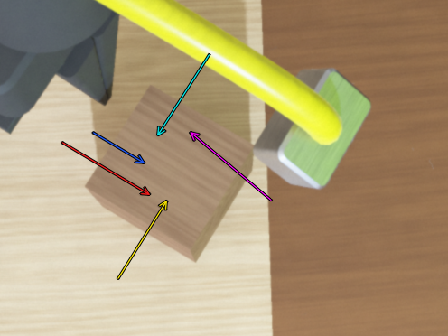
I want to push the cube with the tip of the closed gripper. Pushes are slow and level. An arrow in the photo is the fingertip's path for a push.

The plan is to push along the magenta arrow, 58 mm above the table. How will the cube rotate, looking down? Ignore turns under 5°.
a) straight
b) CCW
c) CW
b
